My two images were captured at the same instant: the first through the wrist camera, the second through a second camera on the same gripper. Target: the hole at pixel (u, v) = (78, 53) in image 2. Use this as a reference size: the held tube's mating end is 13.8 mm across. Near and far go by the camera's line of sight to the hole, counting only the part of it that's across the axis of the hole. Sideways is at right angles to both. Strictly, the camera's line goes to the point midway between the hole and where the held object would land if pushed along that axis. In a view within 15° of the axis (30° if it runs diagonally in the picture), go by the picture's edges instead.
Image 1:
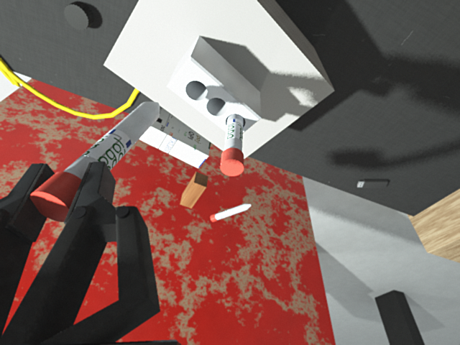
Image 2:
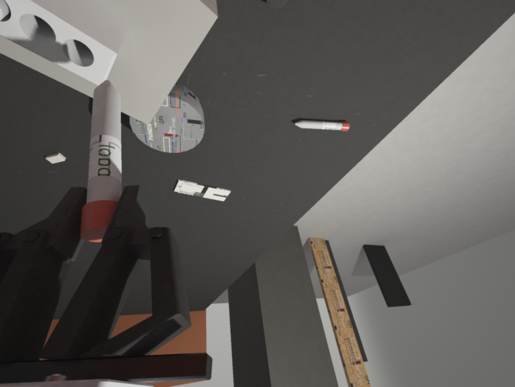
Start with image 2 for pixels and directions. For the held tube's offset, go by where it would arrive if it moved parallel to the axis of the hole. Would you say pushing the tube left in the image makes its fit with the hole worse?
No

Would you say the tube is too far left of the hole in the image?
No

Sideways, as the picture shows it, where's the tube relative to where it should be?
Too far right

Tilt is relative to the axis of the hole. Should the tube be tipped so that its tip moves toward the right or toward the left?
Its tip should move toward the right.

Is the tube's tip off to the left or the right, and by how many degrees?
The left, 10.4°
